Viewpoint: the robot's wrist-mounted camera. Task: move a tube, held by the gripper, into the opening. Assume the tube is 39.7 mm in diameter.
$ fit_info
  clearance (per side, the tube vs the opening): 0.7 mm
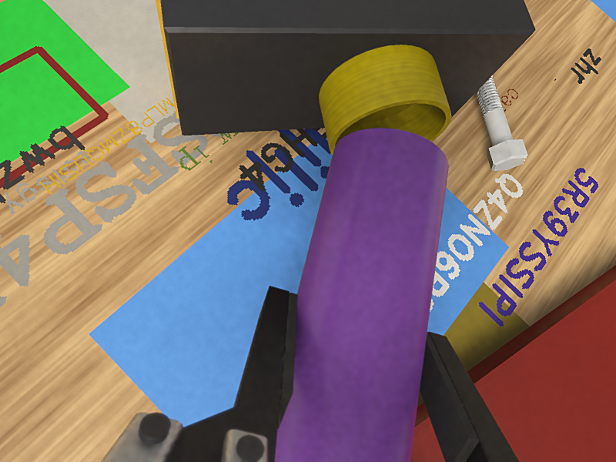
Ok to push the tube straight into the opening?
Not yet. Swing the tube's tail end 21° right and 14° away from the camera, pivoting on its tip. Move the tube 2.6 mm right and 6.1 mm away from the camera. Then guide it straight in.
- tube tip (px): (388, 164)
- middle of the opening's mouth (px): (389, 136)
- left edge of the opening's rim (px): (336, 152)
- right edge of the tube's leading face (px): (448, 165)
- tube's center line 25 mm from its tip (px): (376, 229)
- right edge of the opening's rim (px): (445, 118)
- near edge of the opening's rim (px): (382, 109)
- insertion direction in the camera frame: [-0.18, -0.95, 0.26]
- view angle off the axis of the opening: 65°
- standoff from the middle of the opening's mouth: 13.0 mm
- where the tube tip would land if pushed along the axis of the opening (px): (380, 131)
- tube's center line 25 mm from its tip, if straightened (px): (406, 232)
